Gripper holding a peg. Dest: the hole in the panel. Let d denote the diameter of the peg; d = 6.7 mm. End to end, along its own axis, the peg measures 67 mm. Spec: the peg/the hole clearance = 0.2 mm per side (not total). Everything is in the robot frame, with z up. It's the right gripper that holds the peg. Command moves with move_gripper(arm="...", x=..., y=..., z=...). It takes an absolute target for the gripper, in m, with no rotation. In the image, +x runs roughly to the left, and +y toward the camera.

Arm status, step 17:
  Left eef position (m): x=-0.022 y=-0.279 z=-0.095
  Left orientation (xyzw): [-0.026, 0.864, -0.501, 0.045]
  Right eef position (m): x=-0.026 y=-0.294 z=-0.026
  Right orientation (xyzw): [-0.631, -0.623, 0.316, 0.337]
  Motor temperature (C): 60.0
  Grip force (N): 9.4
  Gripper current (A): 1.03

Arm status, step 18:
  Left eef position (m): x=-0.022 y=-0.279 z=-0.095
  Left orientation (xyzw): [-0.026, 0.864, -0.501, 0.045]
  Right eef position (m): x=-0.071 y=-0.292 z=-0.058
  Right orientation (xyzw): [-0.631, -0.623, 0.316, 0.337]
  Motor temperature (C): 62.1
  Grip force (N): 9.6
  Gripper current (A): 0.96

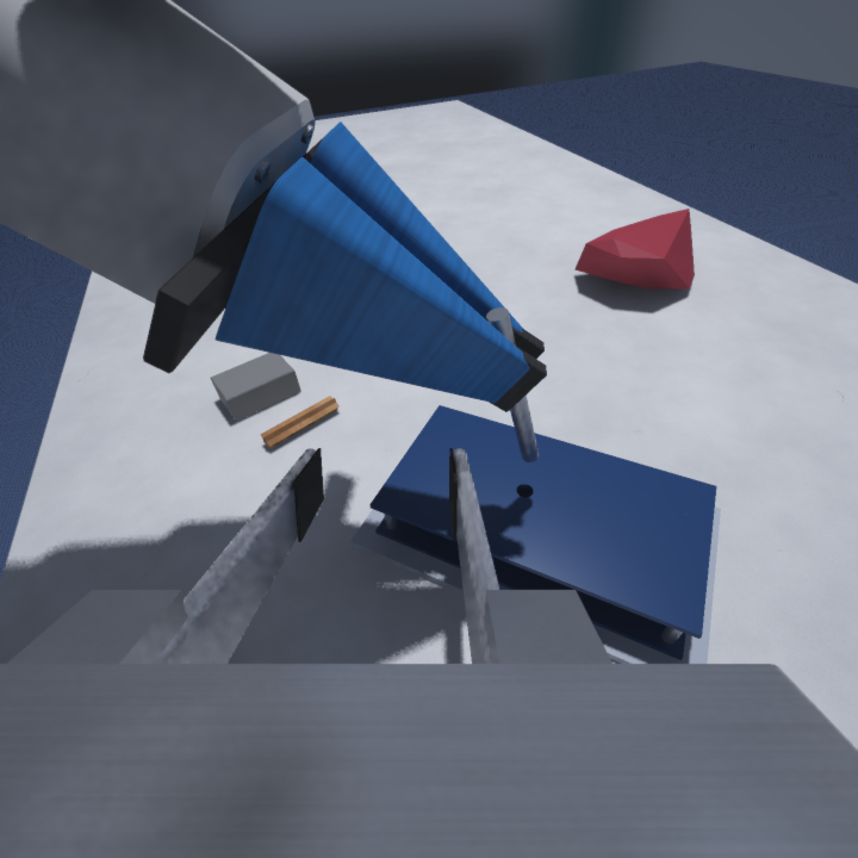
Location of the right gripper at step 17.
x=-0.026 y=-0.294 z=-0.026

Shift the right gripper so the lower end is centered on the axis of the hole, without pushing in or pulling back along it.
move_gripper(arm="right", x=-0.071, y=-0.292, z=-0.058)
